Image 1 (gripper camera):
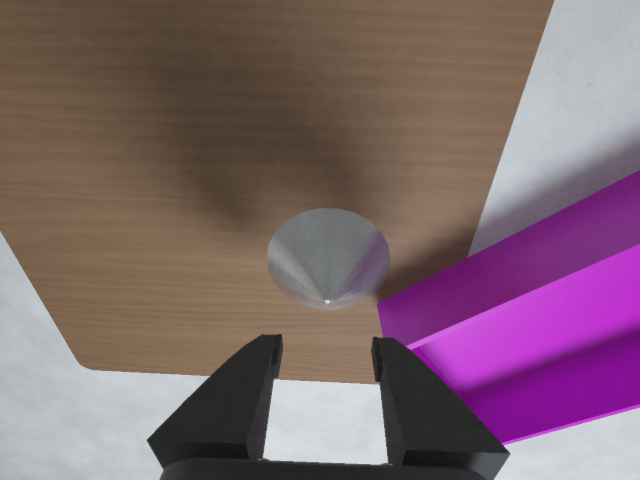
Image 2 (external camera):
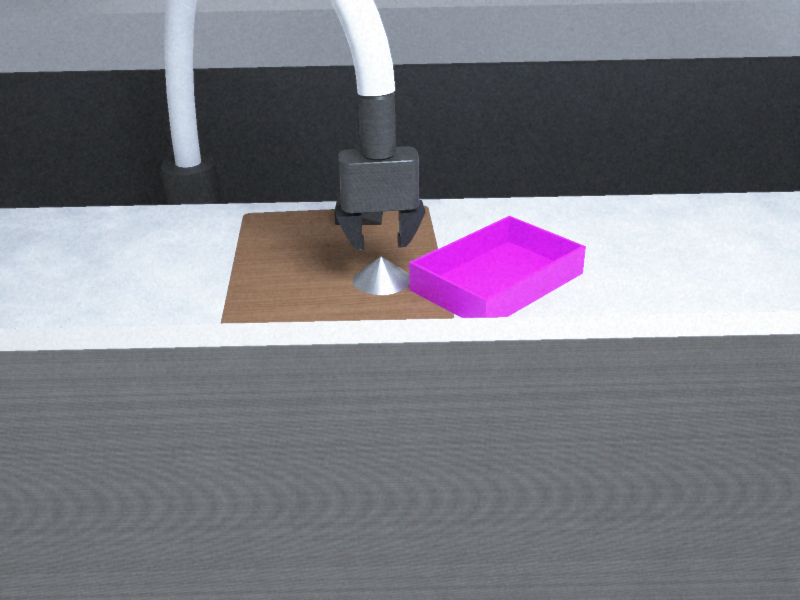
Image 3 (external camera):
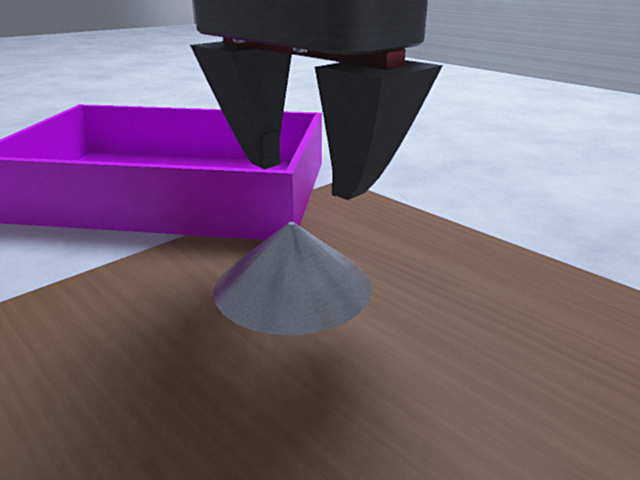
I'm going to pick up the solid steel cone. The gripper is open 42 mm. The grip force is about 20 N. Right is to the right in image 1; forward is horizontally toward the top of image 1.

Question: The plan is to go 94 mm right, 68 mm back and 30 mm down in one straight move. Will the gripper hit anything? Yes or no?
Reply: Yes
